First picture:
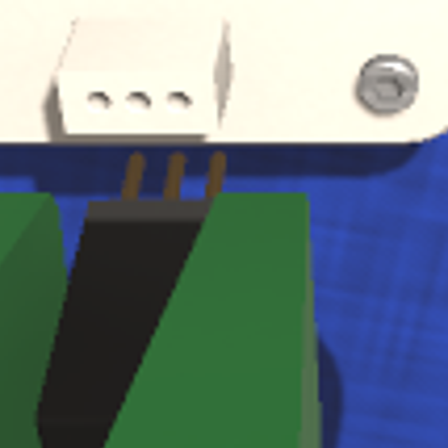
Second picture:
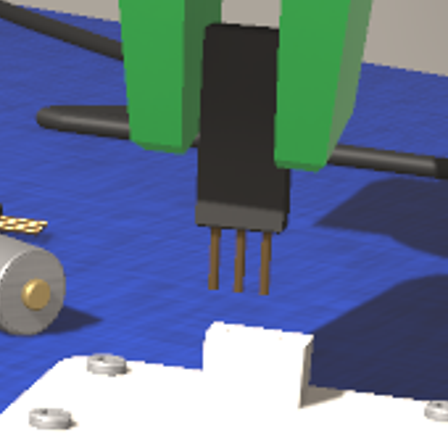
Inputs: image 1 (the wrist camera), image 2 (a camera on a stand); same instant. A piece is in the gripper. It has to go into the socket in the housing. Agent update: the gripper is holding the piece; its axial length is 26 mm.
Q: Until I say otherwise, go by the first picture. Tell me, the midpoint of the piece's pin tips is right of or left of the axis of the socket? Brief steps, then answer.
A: Tip at (178, 159), socket at (138, 102)
Gap along the axis ≈ 3.5 mm
Pushed straight in, it lands at (186, 128)
Its miss has a component of 52.5 px right
Scale that way ≈ 15.94 px/mm
Offset = 52.5 / 15.94 = 3.3 mm
=> right

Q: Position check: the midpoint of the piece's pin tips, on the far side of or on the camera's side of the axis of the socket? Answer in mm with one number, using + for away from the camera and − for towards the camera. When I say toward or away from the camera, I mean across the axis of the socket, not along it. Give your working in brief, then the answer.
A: The first picture: tip at (178, 159), socket at (138, 102)
The second picture: tip at (238, 291), socket at (259, 334)
Let g be the gap along the axis, d the offset away from the first picture's camera, and s the offset to the right in the first picture
s ≈ 3.3 mm
In the first picture it looks 2.7 mm out along the axis: 0.56 g + 0.82 d - 0.02 s = 2.7
In the second picture it looks 4.0 mm out along the axis: 0.97 g + 0.21 d + 0.12 s = 4.0
Solving: g = 3.5 mm, d = 1.0 mm
=> 1.0

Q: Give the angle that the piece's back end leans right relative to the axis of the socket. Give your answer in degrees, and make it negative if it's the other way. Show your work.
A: Tip at (178, 159)
10 mm back along its center line: (159, 255)
If it were straight, that would be at (153, 255)
The difference has a component of 6.2 px right
At about 17.42 px/mm, that's 6.2 / 17.42 = 0.4 mm
Its back end leans asin(0.4 / 10) = 2° that way, so its tip points left
=> 2

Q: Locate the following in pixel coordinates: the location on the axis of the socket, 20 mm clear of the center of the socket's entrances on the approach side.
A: (79, 299)

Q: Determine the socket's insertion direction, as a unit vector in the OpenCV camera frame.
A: [0.00, -0.60, 0.80]

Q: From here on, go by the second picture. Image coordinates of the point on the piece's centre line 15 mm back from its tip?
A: (246, 140)

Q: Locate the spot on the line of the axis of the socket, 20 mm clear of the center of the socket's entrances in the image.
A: (278, 133)

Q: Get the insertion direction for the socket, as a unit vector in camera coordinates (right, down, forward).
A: [-0.11, 0.95, 0.29]

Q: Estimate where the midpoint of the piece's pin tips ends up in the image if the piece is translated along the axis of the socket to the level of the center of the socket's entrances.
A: (235, 326)

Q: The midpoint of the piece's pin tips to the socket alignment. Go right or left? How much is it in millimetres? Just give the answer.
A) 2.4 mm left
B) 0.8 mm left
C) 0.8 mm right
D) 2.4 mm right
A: D

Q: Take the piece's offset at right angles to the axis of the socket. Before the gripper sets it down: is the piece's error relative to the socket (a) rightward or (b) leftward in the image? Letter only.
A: b
